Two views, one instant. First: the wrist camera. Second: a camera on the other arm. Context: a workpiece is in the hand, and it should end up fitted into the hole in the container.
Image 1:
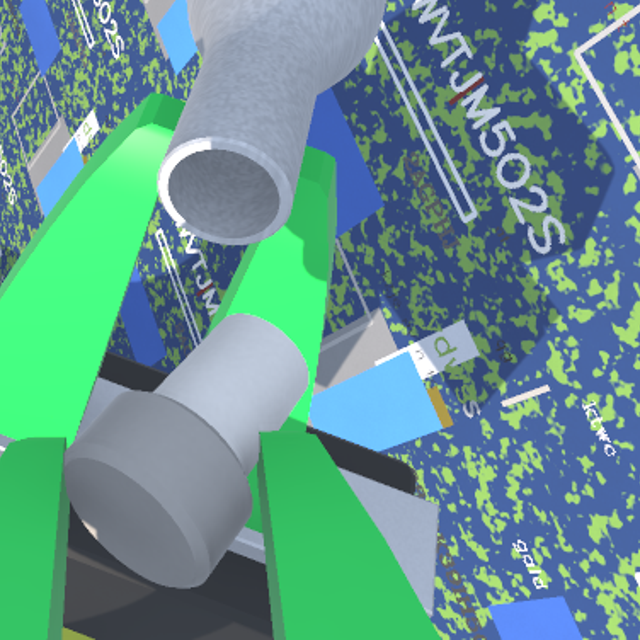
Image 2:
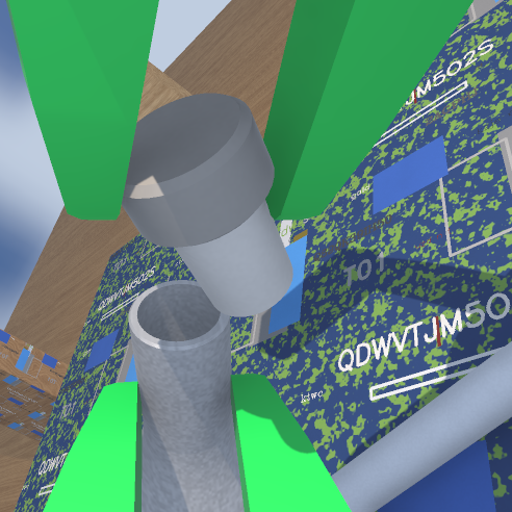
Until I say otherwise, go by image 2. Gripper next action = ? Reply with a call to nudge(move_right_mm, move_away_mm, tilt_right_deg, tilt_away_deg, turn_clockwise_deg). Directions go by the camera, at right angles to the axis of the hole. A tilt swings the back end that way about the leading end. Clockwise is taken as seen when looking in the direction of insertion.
nudge(-11.1, 9.1, 20, 7, 0)
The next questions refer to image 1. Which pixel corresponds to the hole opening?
(223, 195)
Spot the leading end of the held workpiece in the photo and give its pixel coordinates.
(262, 356)
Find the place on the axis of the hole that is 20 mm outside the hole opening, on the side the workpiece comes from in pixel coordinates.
(186, 313)
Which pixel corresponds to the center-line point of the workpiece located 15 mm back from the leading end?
(189, 445)
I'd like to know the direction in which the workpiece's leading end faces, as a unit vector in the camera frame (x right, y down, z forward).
[0.59, -0.48, 0.65]
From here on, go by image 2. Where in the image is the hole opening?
(178, 311)
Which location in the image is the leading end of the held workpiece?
(250, 280)
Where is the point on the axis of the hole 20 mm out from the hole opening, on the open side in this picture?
(170, 209)
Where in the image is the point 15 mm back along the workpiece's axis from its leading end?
(209, 204)
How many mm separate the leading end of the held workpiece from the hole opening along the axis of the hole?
13.5 mm
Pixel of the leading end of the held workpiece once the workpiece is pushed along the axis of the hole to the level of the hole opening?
(250, 349)
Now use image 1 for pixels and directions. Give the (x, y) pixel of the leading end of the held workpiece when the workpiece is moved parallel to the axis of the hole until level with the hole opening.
(279, 277)
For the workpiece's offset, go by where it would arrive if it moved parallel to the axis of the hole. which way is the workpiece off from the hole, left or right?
right
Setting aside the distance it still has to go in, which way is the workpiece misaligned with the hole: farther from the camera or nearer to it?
Farther
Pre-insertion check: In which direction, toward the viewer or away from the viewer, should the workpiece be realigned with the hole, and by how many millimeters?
Toward the viewer, 10.9 mm
